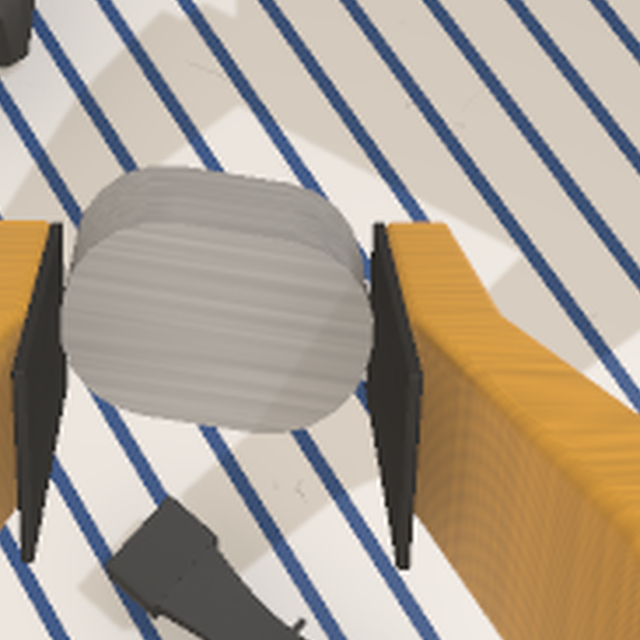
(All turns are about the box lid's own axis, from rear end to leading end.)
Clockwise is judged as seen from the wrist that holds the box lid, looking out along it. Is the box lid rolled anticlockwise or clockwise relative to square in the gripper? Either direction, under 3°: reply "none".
Clockwise
